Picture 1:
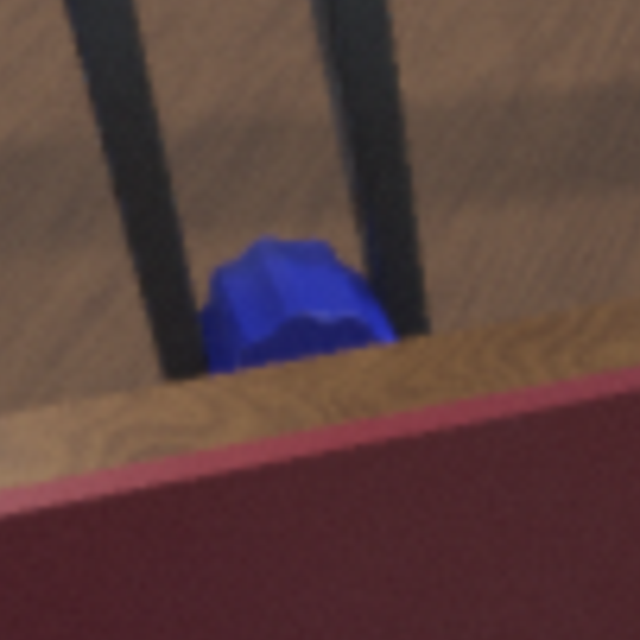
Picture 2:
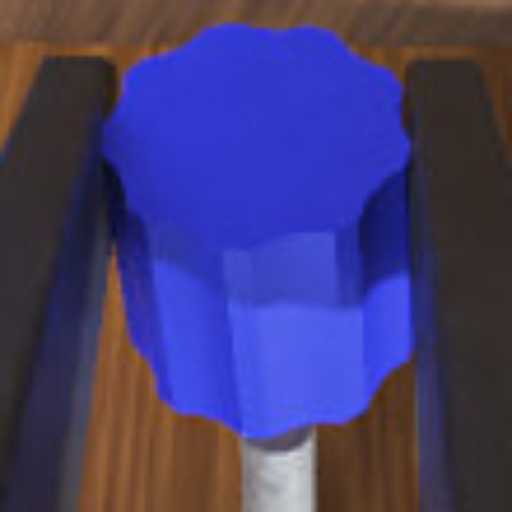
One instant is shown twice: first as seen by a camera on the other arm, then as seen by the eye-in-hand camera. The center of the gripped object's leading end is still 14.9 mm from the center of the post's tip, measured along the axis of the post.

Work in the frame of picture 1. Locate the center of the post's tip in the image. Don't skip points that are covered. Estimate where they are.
[341, 466]

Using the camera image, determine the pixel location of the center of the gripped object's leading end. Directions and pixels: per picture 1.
[318, 392]

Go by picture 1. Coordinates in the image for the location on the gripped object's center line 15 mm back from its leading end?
[293, 335]

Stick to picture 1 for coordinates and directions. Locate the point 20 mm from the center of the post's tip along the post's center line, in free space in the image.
[313, 384]

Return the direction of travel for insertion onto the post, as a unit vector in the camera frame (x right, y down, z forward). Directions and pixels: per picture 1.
[0.35, 0.47, -0.81]

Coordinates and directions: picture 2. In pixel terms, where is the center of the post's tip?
[276, 424]

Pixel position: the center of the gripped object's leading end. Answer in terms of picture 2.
[272, 324]

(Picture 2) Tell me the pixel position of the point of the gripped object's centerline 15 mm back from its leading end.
[260, 188]

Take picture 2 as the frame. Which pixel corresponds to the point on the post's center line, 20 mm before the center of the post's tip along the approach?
[271, 264]

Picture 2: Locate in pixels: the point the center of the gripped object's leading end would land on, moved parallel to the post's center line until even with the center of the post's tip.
[276, 439]

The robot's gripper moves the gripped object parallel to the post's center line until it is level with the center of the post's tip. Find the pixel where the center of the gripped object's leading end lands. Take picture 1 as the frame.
[339, 454]

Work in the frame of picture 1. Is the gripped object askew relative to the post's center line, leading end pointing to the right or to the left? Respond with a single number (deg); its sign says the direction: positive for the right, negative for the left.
2

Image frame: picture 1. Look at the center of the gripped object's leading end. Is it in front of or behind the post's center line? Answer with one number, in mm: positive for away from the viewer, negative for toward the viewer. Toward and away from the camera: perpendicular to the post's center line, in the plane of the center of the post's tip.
-1.4

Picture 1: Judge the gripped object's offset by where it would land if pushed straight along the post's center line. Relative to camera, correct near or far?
Far

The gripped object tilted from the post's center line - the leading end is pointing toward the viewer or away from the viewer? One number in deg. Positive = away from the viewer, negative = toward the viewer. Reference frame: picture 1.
0

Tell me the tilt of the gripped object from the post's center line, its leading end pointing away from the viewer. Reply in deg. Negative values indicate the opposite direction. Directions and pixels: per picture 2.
0
